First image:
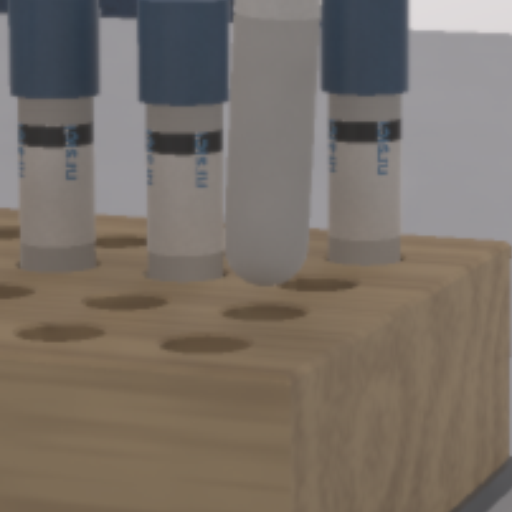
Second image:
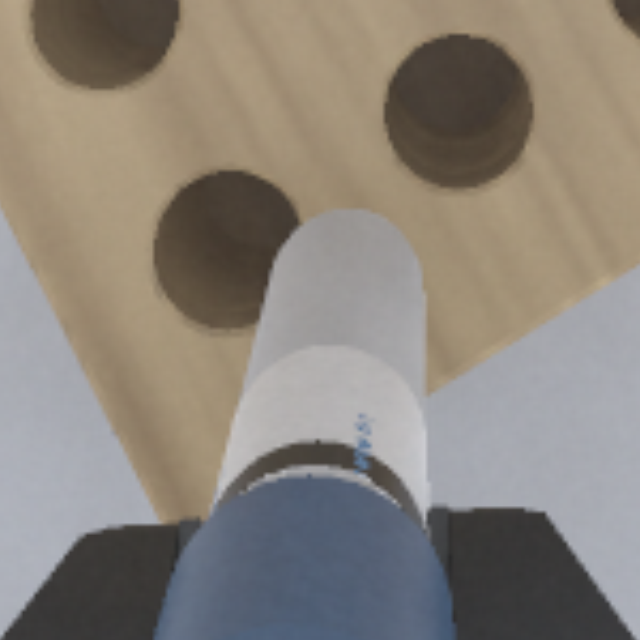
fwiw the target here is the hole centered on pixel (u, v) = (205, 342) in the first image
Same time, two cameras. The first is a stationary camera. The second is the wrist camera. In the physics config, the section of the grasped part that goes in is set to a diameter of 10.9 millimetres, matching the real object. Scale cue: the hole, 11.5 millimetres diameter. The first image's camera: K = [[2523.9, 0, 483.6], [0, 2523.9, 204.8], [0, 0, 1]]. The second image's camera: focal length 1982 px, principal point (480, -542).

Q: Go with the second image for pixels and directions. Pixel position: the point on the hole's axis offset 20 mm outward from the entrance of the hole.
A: (196, 313)
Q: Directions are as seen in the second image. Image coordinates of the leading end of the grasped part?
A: (348, 269)
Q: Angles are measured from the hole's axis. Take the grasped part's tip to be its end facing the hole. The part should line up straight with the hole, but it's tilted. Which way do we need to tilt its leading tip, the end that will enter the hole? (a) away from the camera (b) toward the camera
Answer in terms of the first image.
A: b
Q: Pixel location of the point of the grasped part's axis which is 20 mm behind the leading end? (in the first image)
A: (271, 132)
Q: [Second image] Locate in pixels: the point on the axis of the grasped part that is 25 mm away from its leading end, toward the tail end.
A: (335, 385)
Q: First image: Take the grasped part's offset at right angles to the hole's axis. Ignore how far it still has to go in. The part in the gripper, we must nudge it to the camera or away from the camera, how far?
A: To the camera, 5.7 mm.
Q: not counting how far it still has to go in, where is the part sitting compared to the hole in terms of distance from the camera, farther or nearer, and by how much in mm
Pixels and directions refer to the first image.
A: farther, 5.7 mm
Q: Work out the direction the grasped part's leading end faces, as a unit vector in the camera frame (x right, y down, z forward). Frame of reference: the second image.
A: [-0.03, 0.12, 0.99]
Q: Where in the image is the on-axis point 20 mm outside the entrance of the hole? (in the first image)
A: (204, 187)
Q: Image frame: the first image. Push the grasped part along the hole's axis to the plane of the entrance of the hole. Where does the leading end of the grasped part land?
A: (264, 332)
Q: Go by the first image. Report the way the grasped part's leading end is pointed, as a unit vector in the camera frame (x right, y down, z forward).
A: [-0.06, 0.98, 0.21]
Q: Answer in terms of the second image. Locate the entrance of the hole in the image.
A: (228, 250)
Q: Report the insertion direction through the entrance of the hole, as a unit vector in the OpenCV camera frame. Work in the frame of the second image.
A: [-0.02, 0.19, 0.98]
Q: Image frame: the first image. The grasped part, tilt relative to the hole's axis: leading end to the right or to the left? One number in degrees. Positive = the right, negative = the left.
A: -2.9
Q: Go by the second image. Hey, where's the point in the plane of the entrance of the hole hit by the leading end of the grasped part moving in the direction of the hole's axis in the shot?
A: (352, 251)
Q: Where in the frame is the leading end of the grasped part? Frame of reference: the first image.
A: (264, 284)
